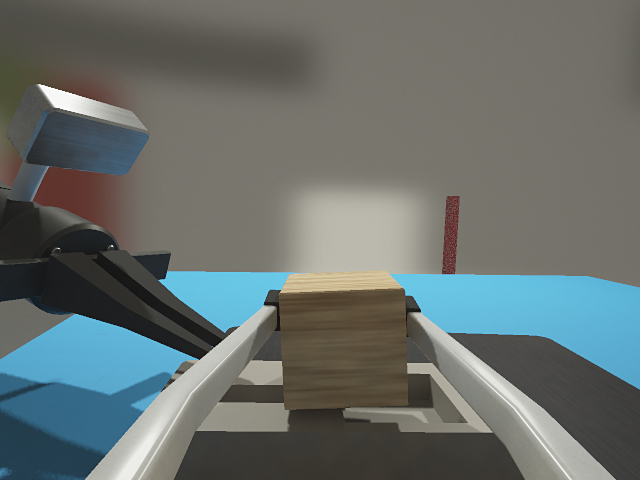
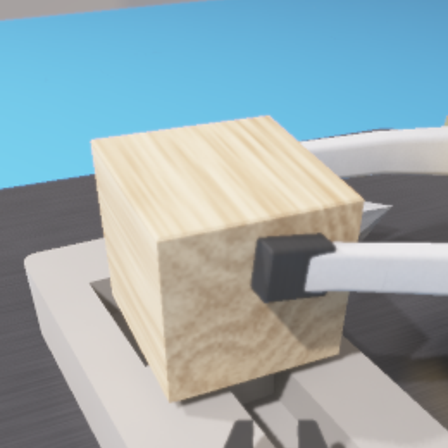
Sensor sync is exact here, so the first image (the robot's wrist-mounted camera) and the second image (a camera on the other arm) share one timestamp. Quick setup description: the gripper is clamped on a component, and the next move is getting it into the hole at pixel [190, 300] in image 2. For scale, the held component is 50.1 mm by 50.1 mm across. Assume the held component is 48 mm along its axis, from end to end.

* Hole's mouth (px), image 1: [393, 394]
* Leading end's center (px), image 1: [343, 383]
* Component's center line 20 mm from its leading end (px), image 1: [341, 340]
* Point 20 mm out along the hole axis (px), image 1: [395, 352]
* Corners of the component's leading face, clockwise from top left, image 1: [294, 365], [388, 361], [406, 405], [286, 410]
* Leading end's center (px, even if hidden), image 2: [221, 324]
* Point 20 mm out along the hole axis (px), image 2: [186, 243]
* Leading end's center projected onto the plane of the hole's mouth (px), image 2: [222, 338]
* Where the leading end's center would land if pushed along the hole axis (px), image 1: [342, 393]
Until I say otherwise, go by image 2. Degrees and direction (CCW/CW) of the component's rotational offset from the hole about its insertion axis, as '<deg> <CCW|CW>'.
3.5 CW
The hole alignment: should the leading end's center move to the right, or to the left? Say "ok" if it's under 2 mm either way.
Left
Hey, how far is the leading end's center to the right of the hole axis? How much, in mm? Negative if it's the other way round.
9.1
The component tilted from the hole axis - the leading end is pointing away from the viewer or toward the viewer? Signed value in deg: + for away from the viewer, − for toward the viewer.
4.2
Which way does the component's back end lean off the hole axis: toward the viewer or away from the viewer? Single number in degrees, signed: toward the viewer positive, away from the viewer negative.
4.2
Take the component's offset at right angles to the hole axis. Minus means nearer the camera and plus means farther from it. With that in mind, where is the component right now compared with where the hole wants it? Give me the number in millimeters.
-21.6 mm
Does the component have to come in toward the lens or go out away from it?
out
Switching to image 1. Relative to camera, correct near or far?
Far
